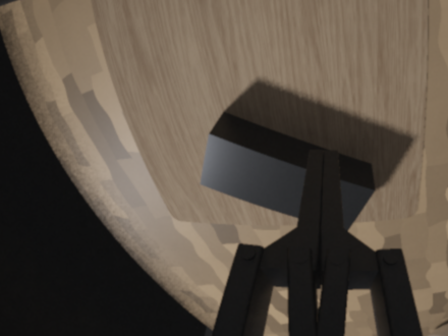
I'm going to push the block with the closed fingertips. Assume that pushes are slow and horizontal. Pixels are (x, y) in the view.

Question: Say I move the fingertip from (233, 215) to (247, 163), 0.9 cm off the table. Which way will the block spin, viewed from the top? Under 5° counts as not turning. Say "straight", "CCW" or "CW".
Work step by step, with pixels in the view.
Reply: In the view, it goes mostly up.
The center of mass is at (286, 175). Projected to the push's height, it's at (287, 170).
The push's line passes left of the center of mass.
Pushing up, left of the center of mass, turns it clockwise.
Answer: CW
